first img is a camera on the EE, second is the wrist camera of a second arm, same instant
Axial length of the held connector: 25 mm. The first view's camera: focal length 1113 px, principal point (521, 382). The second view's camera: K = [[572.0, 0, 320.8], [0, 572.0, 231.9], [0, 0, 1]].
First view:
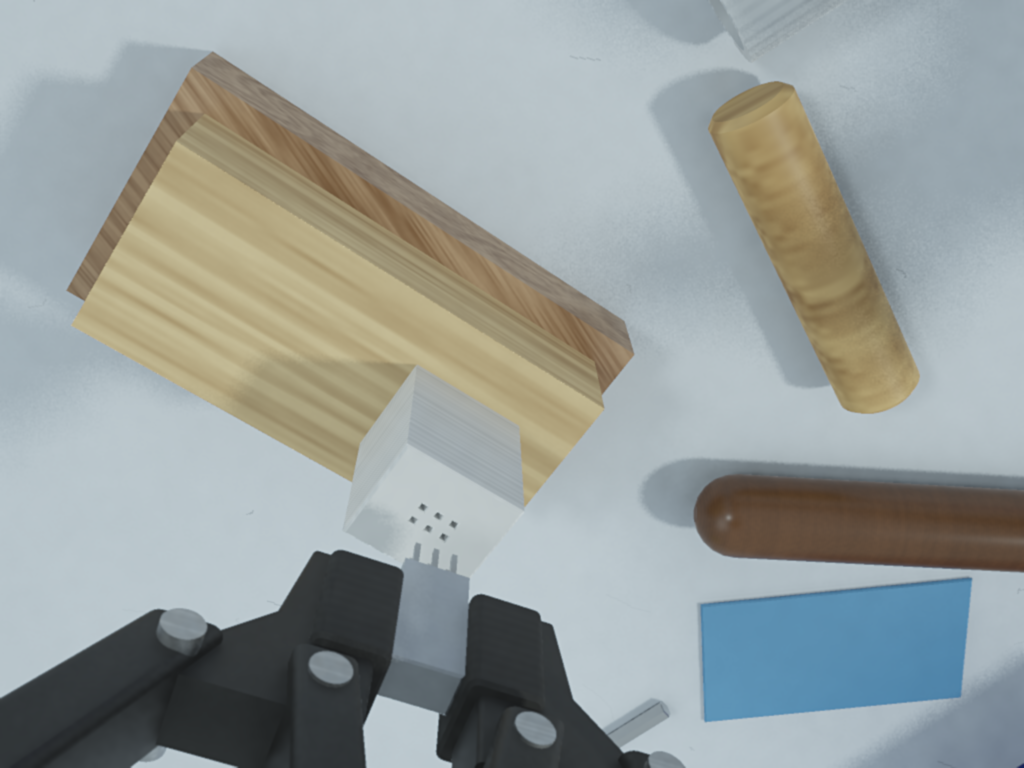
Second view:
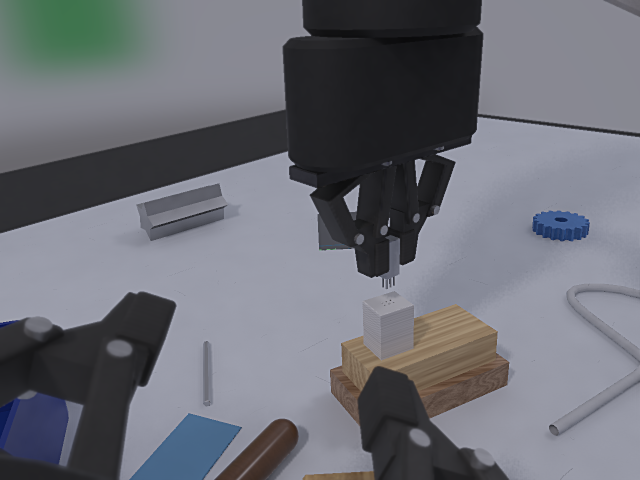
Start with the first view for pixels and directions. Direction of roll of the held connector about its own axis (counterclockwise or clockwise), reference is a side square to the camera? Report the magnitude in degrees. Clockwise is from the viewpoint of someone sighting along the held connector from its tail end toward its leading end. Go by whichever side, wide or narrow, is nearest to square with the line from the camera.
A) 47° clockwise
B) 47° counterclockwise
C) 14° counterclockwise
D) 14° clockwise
D
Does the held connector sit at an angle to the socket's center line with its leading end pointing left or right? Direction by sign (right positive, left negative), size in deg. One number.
1
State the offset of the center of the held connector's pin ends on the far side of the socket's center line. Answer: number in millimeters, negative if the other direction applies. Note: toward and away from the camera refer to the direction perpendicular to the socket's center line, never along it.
-1
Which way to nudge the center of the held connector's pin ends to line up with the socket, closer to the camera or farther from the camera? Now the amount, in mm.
1 mm farther
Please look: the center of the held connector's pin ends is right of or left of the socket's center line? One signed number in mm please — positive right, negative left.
0
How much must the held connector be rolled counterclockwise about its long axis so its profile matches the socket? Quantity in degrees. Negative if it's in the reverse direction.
-14
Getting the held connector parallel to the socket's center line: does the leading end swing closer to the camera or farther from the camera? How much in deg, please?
1° closer
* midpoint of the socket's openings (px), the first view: (433, 522)
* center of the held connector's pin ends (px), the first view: (432, 558)
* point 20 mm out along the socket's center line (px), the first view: (426, 611)
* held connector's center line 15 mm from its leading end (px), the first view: (425, 629)
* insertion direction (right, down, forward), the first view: [-0.03, -0.43, 0.90]
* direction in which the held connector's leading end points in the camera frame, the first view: [-0.01, -0.42, 0.91]
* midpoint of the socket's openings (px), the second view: (387, 302)
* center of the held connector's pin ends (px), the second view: (388, 286)
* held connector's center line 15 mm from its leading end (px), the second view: (388, 258)
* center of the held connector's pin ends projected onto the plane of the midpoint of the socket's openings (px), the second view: (388, 302)
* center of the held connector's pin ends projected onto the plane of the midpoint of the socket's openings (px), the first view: (435, 520)
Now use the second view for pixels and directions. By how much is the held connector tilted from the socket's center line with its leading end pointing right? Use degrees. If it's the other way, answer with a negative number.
-1
